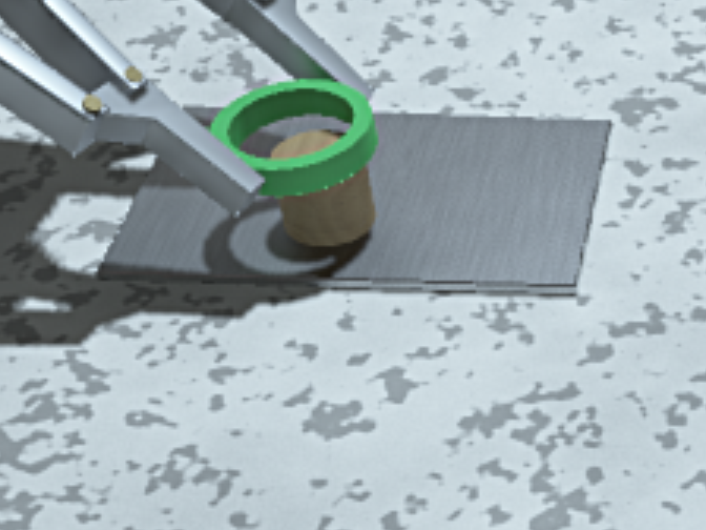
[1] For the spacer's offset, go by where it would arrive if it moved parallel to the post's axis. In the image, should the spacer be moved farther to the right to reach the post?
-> Yes
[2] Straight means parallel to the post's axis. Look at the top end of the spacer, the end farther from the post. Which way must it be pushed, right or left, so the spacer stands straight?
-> Right
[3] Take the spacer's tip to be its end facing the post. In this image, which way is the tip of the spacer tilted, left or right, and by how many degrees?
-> Right, 2.9 degrees
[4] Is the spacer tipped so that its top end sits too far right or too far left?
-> left
